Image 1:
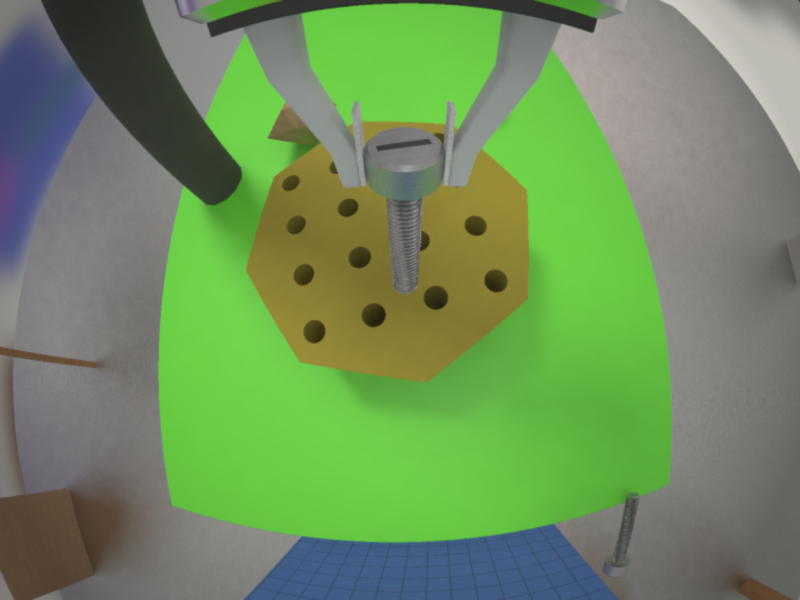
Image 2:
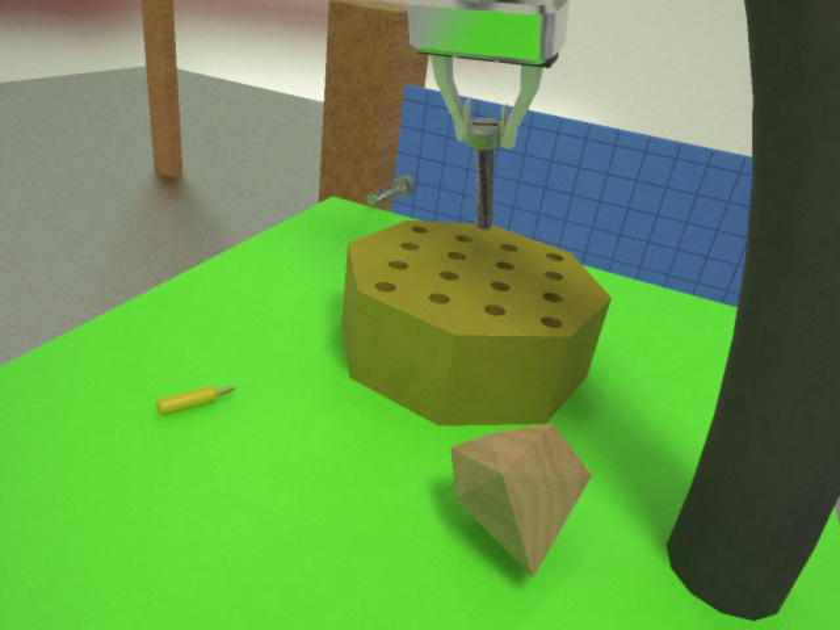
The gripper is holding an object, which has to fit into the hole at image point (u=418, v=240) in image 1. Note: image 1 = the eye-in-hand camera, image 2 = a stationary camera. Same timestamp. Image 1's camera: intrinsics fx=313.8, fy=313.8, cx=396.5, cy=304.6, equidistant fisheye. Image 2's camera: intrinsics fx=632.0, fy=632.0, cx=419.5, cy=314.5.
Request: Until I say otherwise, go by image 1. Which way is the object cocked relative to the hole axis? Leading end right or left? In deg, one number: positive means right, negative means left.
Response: -6
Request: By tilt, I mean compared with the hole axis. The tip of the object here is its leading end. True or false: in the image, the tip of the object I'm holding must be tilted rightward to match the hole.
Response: True
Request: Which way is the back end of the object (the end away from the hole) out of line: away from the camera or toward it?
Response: Away from the camera
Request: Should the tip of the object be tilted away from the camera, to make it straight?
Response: Yes
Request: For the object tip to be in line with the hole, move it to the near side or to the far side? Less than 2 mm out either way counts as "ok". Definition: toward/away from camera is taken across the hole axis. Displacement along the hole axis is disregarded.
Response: Far side
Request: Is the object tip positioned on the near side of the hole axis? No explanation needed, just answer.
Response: Yes
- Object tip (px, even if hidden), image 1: (405, 283)
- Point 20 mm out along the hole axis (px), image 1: (417, 228)
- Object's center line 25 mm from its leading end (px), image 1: (405, 259)
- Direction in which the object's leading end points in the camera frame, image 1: [0.02, 0.47, 0.88]
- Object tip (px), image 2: (484, 225)
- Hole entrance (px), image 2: (456, 256)
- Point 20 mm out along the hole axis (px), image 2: (460, 235)
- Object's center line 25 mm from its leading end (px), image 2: (484, 202)
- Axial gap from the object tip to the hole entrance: 20.3 mm
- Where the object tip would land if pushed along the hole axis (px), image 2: (480, 245)
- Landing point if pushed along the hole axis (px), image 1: (407, 291)
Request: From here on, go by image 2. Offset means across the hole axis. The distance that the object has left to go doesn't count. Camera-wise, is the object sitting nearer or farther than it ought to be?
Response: farther
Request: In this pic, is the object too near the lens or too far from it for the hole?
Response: Too far
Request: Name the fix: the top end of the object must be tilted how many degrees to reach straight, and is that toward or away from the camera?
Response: 13 degrees away from the camera
